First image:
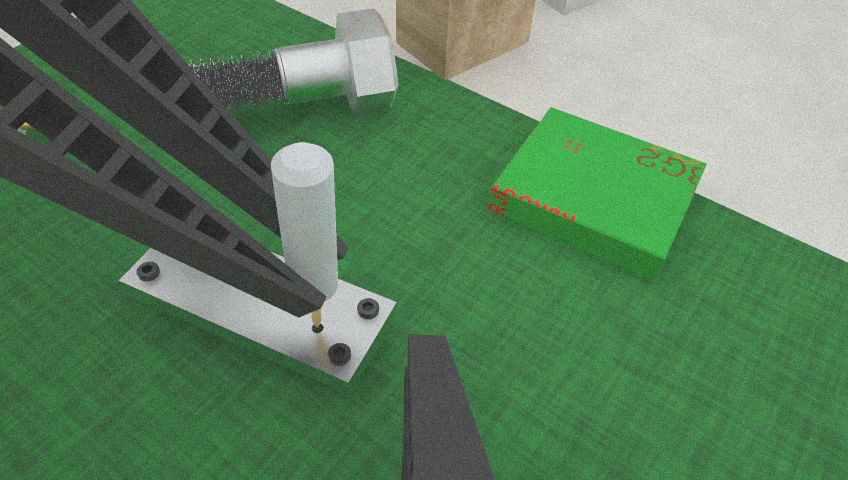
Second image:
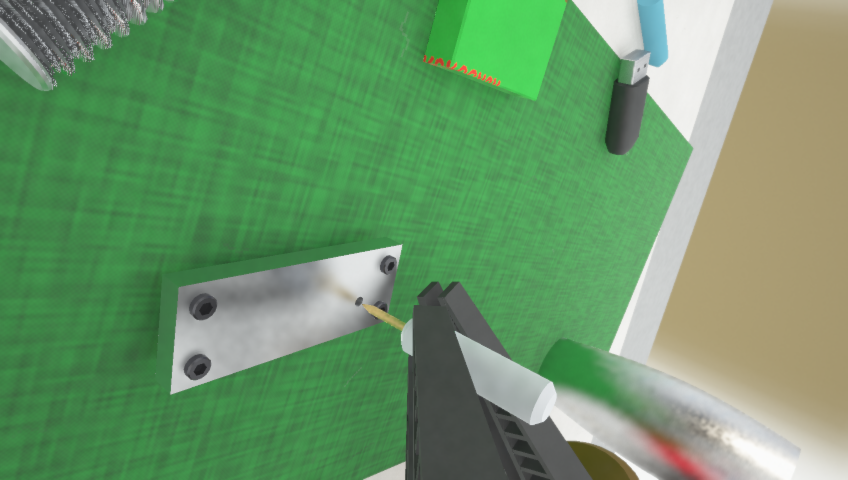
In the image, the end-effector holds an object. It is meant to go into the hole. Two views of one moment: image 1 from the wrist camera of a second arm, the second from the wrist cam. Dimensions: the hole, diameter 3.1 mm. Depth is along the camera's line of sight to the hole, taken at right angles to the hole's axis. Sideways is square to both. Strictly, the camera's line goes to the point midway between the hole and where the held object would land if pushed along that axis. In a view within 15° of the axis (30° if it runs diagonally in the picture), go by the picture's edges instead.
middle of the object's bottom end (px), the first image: (317, 327)
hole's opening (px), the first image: (317, 328)
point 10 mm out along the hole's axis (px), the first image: (313, 305)
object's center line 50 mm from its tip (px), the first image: (305, 193)
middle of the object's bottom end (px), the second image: (362, 304)
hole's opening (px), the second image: (359, 301)
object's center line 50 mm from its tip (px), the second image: (512, 387)
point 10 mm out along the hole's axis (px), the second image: (383, 316)
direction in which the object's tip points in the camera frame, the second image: [-0.79, -0.35, 0.50]
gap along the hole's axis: 1.2 mm
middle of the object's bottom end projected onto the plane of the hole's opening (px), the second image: (359, 302)
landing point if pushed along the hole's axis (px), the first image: (317, 329)
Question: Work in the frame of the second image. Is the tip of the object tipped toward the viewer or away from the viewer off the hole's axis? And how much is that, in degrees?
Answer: toward, 3.5°
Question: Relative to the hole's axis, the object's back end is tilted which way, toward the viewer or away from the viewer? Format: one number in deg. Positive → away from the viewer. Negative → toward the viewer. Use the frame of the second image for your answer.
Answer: 3.5
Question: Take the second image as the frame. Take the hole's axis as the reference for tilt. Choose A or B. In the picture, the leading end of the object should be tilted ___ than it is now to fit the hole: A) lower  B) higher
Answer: B
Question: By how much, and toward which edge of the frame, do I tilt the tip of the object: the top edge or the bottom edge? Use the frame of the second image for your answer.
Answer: 1.7° toward the top edge
